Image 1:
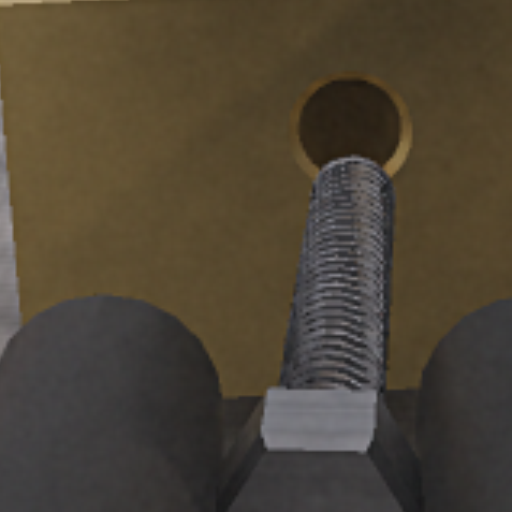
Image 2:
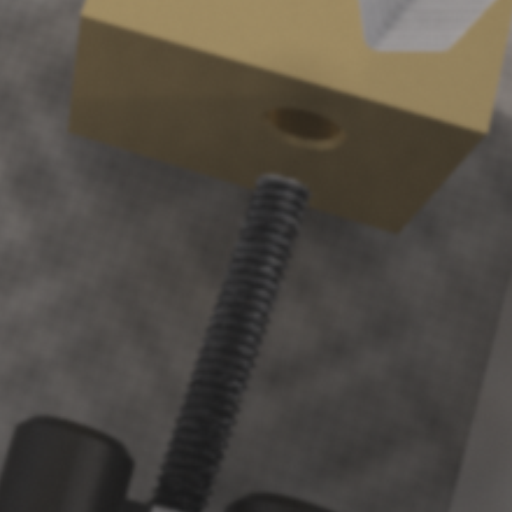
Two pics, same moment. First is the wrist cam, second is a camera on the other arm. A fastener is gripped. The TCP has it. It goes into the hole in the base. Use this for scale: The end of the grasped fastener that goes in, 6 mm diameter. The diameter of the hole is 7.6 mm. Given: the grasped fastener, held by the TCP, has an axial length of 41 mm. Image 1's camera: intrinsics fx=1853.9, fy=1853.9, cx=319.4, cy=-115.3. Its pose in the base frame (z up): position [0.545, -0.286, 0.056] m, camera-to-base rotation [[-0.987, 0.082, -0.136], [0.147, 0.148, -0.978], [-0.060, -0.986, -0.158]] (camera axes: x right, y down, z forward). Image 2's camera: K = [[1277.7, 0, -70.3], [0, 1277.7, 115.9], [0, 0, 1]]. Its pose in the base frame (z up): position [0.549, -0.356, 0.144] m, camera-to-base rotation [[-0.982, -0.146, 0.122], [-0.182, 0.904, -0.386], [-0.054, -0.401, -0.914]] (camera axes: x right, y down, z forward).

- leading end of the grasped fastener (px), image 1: [353, 194]
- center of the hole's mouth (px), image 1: [349, 131]
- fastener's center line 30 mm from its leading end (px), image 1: [329, 408]
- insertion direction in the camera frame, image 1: [0.02, -0.16, 0.99]
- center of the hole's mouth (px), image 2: [302, 129]
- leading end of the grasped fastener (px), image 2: [285, 184]
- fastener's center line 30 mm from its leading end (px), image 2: [195, 453]
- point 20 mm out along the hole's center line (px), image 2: [254, 302]
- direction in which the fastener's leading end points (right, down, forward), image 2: [0.38, -0.88, 0.29]
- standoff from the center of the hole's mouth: 5.5 mm
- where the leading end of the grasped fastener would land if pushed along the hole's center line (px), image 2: [297, 139]
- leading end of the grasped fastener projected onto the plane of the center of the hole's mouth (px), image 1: [353, 169]
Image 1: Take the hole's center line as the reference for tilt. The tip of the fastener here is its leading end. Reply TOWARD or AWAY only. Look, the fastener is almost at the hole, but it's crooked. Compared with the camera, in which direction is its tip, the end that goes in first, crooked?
TOWARD
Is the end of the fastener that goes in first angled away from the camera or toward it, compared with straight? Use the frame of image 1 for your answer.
toward
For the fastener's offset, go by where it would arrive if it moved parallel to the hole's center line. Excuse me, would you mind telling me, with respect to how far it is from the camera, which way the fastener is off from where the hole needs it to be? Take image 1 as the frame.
Too far from the camera
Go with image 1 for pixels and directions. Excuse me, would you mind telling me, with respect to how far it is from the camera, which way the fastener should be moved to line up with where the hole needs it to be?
Nearer the camera
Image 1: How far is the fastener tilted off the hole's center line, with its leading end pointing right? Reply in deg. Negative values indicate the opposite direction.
2
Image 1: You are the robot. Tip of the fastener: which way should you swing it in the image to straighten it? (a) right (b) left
b
